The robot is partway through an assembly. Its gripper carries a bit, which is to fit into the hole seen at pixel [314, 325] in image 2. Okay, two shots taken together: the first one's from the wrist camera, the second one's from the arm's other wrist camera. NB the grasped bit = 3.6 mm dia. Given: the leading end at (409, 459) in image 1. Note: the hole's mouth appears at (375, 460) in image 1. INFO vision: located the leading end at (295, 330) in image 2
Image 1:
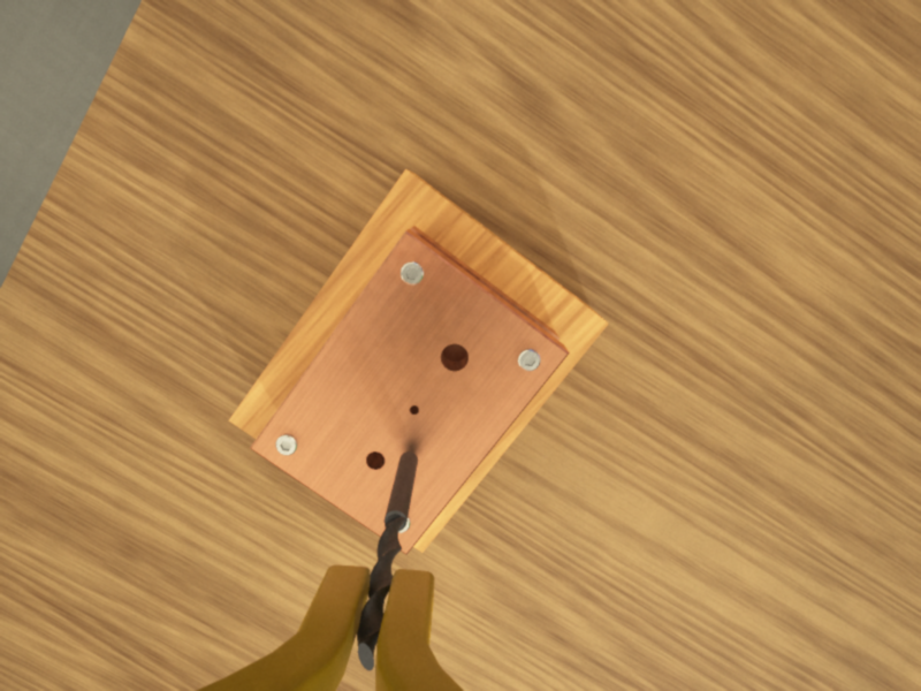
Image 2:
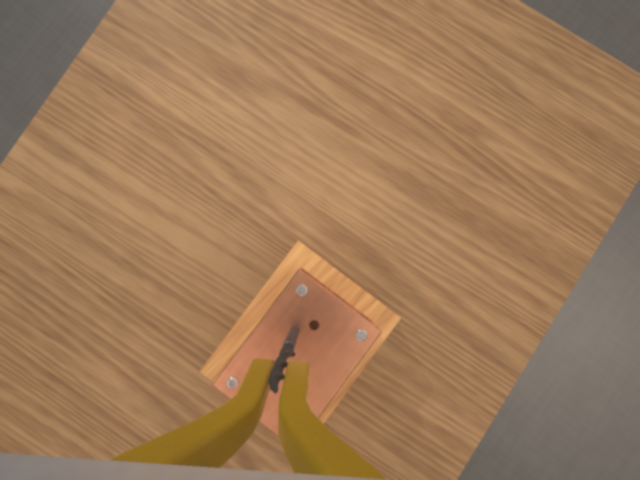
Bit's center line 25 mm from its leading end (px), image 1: (395, 521)
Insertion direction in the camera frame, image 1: [0.02, -0.22, 0.98]
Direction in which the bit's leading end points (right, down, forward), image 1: [0.02, -0.22, 0.98]
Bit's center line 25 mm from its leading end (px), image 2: (288, 347)
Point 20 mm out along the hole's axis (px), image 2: (312, 337)
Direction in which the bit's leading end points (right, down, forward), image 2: [0.01, 0.06, 1.00]
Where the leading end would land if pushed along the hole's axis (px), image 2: (295, 328)
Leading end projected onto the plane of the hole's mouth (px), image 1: (410, 454)

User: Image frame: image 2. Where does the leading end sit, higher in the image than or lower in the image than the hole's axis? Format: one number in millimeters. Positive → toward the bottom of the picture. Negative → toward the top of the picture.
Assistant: 1

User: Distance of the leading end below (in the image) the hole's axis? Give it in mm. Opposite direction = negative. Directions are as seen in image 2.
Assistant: 1

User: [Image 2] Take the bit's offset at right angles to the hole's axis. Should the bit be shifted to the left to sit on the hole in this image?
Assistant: No

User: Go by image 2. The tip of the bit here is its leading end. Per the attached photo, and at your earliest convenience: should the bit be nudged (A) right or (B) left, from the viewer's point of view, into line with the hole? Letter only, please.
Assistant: A

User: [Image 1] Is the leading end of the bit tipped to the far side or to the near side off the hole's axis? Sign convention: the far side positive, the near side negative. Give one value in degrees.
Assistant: 0
